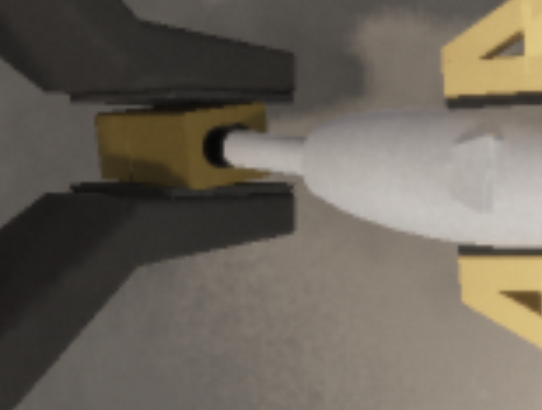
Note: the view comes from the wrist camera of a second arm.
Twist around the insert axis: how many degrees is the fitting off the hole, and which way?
16°, clockwise
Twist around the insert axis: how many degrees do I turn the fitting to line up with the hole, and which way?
16°, counterclockwise
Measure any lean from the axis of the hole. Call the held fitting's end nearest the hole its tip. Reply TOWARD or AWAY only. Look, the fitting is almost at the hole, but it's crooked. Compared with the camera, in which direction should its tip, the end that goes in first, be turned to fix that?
AWAY
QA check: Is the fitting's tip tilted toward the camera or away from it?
The tip is tilted 11° toward the camera.
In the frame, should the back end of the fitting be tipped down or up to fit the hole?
up
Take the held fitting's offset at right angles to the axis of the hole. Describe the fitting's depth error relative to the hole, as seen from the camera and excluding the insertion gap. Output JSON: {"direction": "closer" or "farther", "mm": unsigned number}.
{"direction": "farther", "mm": 1.2}
